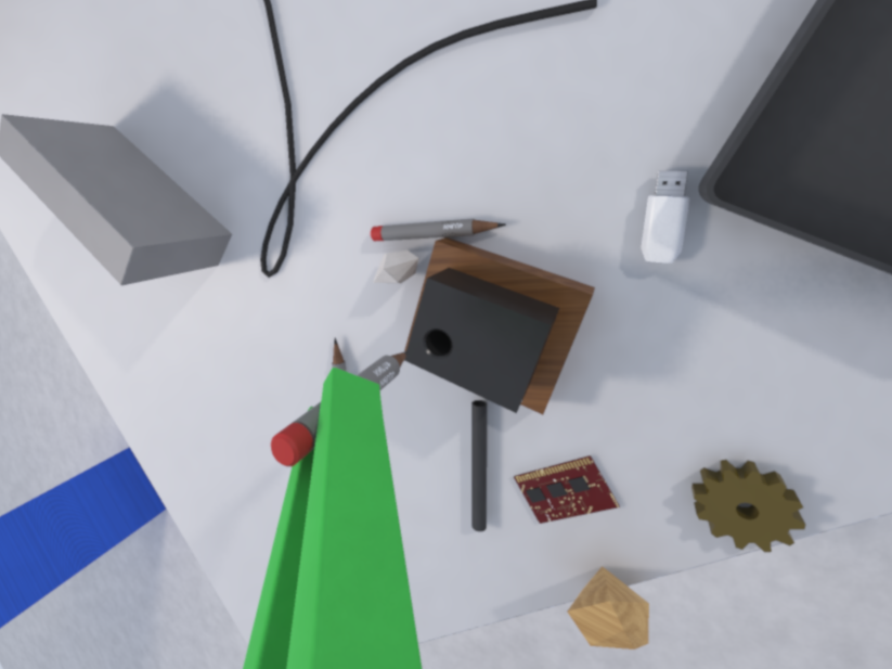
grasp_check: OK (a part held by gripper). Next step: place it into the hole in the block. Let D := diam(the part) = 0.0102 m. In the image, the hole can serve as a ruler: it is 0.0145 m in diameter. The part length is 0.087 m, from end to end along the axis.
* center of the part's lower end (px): (407, 352)
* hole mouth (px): (437, 343)
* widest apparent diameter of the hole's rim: 28 px
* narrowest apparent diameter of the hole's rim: 24 px
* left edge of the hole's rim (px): (424, 341)
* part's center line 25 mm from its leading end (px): (381, 372)
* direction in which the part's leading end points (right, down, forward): [0.47, -0.19, 0.86]
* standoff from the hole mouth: 0.0406 m
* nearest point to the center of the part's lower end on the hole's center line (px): (405, 371)
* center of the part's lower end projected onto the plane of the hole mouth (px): (439, 327)

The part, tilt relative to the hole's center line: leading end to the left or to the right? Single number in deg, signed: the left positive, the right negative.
0

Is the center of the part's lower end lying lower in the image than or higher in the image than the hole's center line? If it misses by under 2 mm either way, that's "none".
higher
